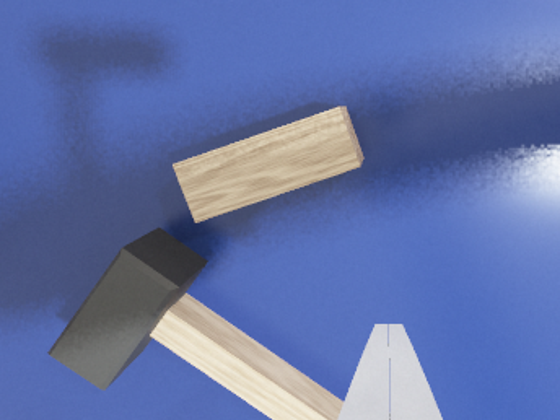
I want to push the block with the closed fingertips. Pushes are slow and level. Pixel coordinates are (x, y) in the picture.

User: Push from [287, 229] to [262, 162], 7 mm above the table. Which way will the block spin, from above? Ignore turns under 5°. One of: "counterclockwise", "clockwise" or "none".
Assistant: clockwise
